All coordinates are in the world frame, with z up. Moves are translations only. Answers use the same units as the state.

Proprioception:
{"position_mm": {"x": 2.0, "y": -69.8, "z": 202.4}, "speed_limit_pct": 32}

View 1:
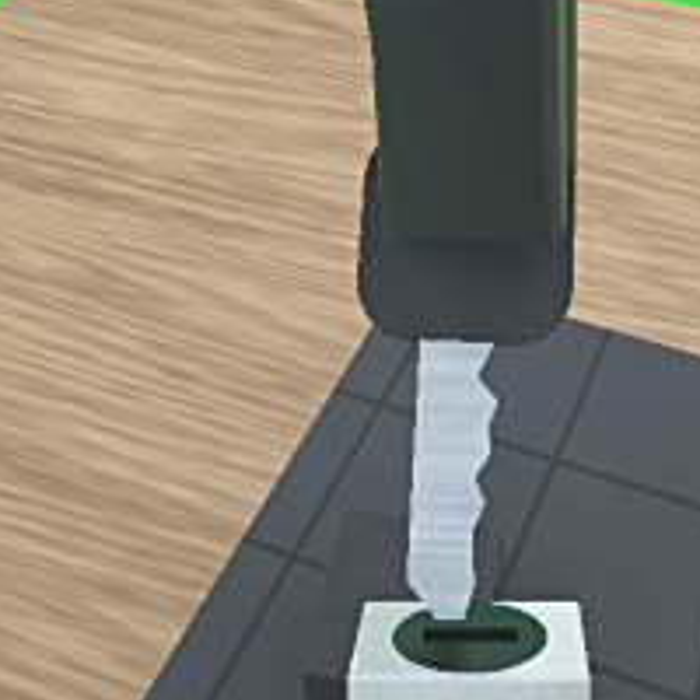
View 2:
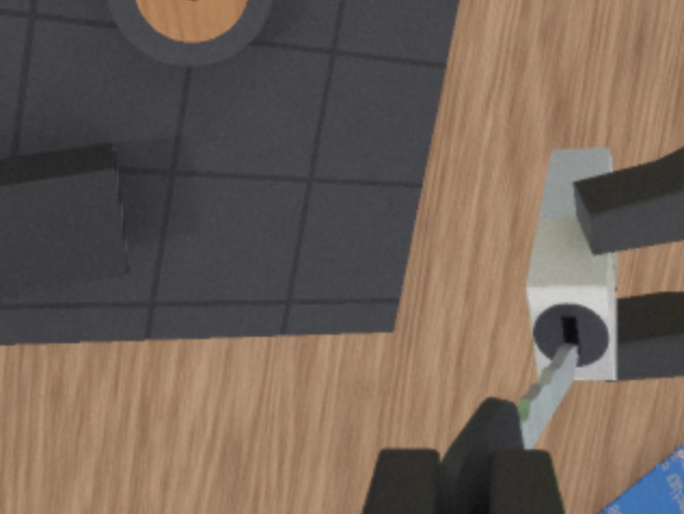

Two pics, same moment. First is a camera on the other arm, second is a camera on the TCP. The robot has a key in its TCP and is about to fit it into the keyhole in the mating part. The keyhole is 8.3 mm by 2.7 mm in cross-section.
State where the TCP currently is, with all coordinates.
{"x": 2.0, "y": -69.8, "z": 202.4}
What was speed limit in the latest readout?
32%
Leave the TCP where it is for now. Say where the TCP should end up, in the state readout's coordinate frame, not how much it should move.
{"x": 2.0, "y": -69.8, "z": 202.4}
